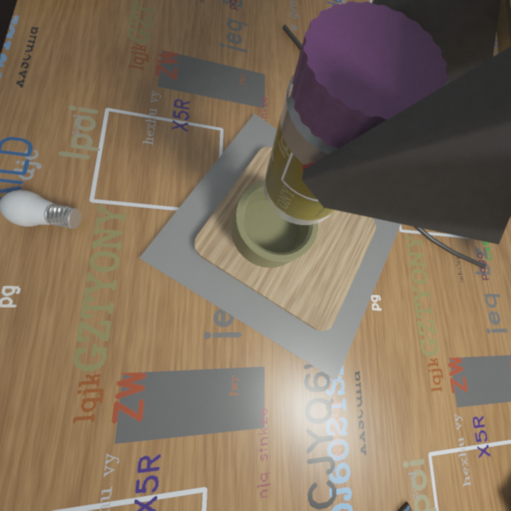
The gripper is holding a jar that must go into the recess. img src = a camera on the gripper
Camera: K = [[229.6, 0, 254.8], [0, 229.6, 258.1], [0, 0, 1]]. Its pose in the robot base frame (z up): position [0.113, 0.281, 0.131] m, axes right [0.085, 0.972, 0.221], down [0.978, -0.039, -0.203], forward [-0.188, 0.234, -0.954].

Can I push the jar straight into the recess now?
No. Tilt the jar's top 6.9° right, pivoting on its lower end. Then slide it straight in.

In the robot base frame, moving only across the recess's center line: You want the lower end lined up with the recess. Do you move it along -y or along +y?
+y

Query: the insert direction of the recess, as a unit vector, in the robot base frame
[0.00, 0.00, -1.00]

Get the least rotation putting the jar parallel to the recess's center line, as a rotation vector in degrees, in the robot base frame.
[-7, 2, 0]

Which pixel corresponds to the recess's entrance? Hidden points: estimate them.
(278, 218)

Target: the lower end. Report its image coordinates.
(300, 190)

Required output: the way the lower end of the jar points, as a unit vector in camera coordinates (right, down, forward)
[-0.10, 0.23, 0.97]

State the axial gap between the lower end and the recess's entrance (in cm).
3.90

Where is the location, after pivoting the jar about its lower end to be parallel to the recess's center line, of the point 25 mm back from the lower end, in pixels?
(324, 162)

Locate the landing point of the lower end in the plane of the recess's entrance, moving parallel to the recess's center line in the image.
(277, 218)
